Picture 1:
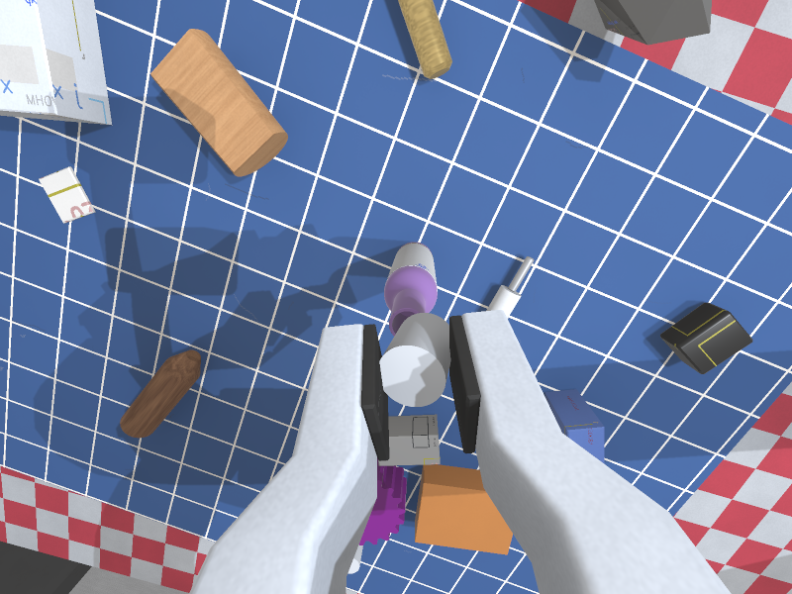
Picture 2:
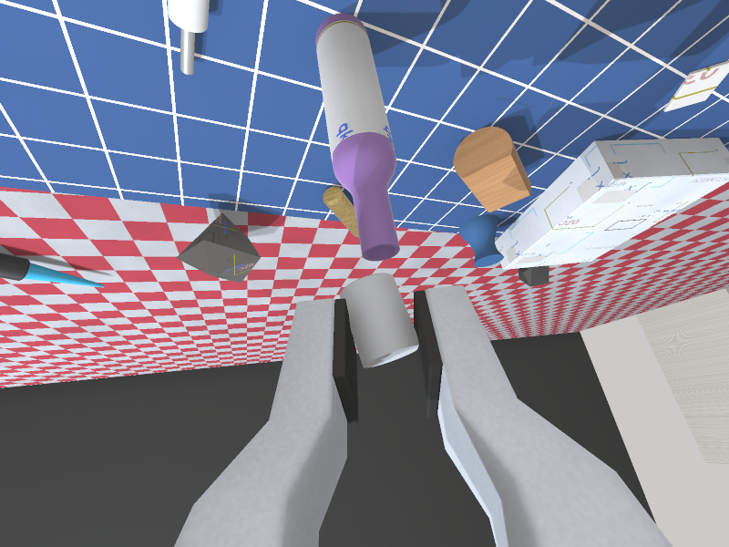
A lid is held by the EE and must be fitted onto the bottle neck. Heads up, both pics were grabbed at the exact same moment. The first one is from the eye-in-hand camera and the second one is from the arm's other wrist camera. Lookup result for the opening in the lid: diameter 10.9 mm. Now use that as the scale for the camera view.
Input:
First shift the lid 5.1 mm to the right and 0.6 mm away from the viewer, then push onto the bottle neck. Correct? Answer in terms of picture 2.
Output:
Not yet. Swing the lid's tail end 10 deg to the left, pivoting on its leading end. Then make that move, and slide it straight on.
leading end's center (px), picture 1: x=426, y=338
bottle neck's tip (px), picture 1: x=407, y=325
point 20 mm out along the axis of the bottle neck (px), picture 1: x=403, y=359
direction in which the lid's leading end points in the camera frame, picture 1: [0.25, -0.32, 0.91]
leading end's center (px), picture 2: x=366, y=286
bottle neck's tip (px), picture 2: x=381, y=253
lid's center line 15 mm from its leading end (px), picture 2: x=387, y=342
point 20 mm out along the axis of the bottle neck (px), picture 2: x=394, y=327
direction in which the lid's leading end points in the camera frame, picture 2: [-0.32, -0.87, 0.38]
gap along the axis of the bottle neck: 8.7 mm
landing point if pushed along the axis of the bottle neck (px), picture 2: x=361, y=255
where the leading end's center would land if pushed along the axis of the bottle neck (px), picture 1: x=425, y=325

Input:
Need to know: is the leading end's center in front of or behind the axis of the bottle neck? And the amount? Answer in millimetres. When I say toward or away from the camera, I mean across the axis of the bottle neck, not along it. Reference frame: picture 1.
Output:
in front, 0.2 mm

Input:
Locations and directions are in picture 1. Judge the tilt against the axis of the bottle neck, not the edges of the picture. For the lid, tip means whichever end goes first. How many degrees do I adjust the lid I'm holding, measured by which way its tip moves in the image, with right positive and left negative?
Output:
-10°
